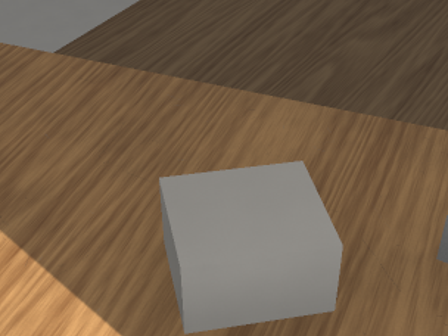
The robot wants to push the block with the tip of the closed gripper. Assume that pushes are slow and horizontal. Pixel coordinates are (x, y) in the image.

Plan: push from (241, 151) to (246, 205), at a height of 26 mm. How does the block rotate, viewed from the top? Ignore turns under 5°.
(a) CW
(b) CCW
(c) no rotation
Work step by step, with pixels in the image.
In the image, it goes mostly down.
The center of mass is at (246, 243). Projected to the push's height, it's at (246, 220).
The push's line passes through the center of mass.
Pushing down, through the center of mass, slides it with almost no turn.
Answer: c
